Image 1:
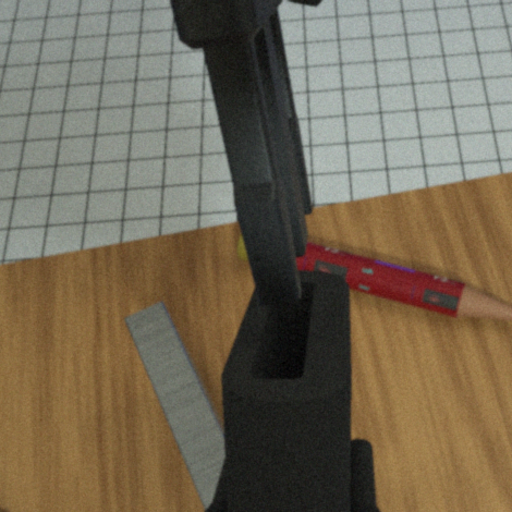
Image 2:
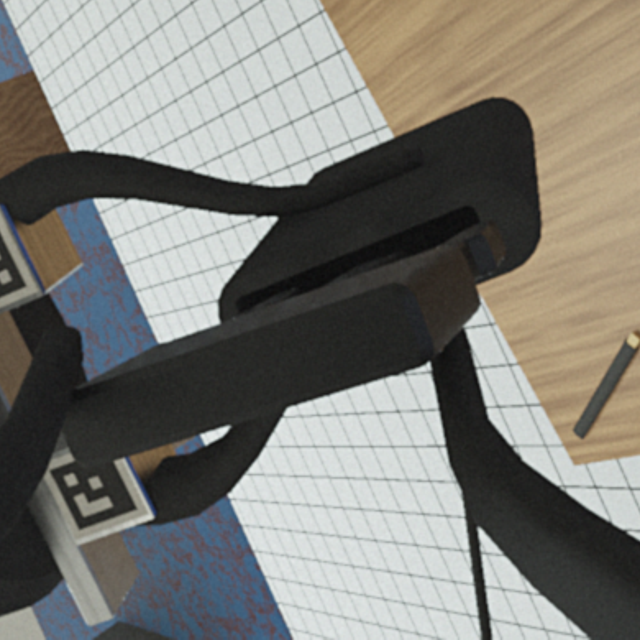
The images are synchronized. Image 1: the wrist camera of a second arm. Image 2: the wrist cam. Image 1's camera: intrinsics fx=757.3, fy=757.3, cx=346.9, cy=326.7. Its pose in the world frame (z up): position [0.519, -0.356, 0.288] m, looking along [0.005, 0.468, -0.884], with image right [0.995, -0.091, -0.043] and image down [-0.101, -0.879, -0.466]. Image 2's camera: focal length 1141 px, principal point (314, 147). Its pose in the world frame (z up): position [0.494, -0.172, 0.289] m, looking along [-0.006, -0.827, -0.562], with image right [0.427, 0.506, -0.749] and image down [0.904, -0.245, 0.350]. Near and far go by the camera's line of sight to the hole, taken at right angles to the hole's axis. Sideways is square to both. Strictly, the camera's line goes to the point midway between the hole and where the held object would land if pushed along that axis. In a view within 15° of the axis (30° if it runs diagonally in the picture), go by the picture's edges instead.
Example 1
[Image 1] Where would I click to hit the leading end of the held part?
(289, 249)
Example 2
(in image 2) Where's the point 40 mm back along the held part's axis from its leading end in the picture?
(267, 356)
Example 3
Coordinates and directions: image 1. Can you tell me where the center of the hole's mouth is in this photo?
(287, 322)
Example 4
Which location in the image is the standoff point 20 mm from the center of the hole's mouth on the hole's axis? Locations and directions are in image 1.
(285, 170)
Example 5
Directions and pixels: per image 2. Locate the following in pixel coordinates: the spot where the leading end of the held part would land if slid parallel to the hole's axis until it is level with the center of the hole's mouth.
(393, 257)
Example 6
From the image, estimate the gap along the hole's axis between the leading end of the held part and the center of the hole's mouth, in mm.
8.6 mm
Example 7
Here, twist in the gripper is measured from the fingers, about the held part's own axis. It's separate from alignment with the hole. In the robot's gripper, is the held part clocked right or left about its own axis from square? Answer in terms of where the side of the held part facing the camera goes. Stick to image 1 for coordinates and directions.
right
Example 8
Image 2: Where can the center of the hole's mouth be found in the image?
(357, 271)
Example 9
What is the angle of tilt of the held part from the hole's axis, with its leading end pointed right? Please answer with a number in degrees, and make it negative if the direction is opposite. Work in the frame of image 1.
9.4
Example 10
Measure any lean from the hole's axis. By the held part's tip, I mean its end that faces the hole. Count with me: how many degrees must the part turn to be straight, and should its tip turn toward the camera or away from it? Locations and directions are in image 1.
8.1 degrees, toward the camera.
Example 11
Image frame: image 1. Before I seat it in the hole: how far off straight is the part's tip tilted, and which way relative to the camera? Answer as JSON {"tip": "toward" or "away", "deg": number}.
{"tip": "away", "deg": 8.1}
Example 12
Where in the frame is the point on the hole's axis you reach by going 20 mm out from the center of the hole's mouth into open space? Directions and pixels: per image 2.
(336, 318)
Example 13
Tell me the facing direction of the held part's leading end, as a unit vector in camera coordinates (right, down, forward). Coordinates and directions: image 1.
[0.14, 0.87, 0.47]
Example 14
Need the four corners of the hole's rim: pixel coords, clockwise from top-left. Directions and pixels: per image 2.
(232, 300), (472, 202), (489, 241), (249, 336)
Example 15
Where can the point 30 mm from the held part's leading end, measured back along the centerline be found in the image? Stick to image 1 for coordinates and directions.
(244, 16)
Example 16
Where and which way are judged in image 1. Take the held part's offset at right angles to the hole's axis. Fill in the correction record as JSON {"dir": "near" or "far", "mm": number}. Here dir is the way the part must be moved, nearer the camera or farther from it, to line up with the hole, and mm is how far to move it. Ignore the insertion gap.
{"dir": "near", "mm": 5.6}
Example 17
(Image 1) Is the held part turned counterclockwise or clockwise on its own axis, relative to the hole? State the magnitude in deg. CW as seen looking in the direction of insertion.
clockwise, 1.2 deg
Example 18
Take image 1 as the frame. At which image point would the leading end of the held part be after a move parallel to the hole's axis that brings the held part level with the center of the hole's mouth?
(290, 308)
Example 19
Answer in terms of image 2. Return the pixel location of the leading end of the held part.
(387, 275)
